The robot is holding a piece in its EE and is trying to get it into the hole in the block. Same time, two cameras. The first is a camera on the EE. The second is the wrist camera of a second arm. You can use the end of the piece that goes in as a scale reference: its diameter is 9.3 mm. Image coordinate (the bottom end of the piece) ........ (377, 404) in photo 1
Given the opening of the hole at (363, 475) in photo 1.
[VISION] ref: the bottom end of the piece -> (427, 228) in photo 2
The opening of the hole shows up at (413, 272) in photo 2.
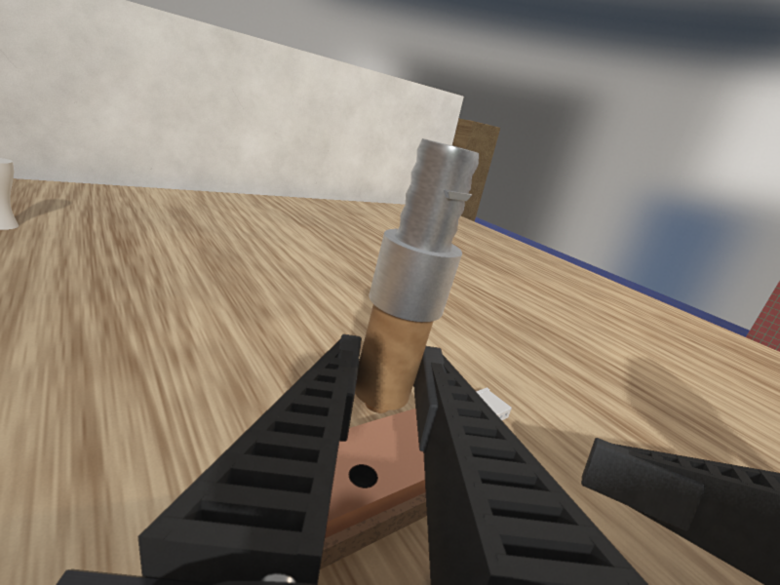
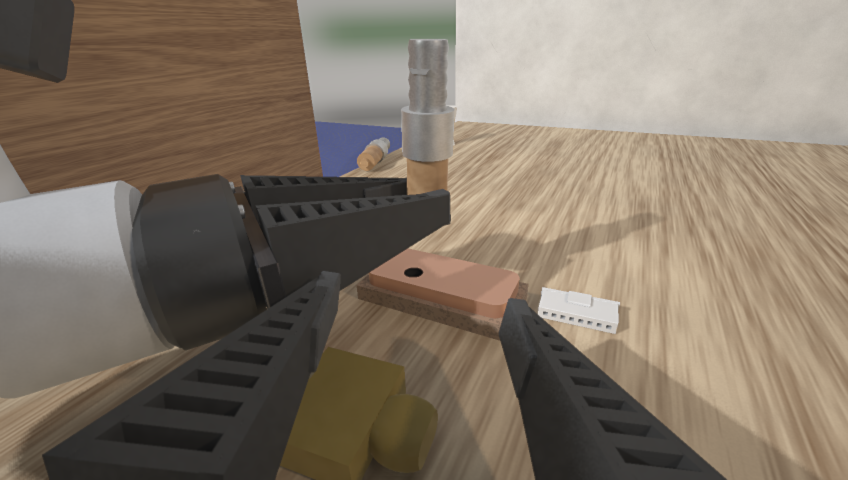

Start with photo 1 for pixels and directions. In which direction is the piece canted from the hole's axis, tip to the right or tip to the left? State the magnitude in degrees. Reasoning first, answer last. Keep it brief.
Tip at (377, 404)
50 mm back along its center line: (414, 273)
If it were straight, that would be at (407, 271)
The difference has a component of 7.5 px to the right
At about 3.3 px/mm, that's 7.5 / 3.3 = 2.3 mm
Its rear end leans asin(2.3 / 50) = 3° that way, so its tip points to the left
Answer: 3 degrees left

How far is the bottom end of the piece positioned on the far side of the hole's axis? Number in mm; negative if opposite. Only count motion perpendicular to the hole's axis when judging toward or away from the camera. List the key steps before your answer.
Photo 1: tip at (377, 404), hole at (363, 475)
Photo 2: tip at (427, 228), hole at (413, 272)
Let g be the gap along the axis, d the offset away from photo 1's camera, and s the offset to the right in photo 1
s ≈ -0.7 mm
In photo 1 it looks 23.0 mm out along the axis: 0.69 g + 0.72 d = 23.0
In photo 2 it looks 8.0 mm across the axis (right is positive): 0.94 d + 0.34 s = 8.0
Solving: g = 24.2 mm, d = 8.8 mm
Answer: 8.8

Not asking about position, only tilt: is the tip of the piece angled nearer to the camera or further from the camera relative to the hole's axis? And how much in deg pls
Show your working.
Tip at (377, 404)
50 mm back along its center line: (414, 273)
If it were straight, that would be at (407, 271)
The difference has a component of 0.7 px further from the camera
At about 1.08 px/mm, that's 0.7 / 1.08 = 0.6 mm
Its rear end leans asin(0.6 / 50) = 1° that way, so its tip points nearer to the camera
Answer: 1 degree nearer
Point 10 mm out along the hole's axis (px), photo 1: (368, 454)
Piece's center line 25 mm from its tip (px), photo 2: (427, 183)
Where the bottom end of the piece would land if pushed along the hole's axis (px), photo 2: (428, 268)
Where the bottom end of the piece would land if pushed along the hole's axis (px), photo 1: (365, 457)

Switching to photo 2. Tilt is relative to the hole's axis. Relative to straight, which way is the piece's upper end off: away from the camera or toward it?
Its upper end is off toward the camera.

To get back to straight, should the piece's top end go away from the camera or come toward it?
Away
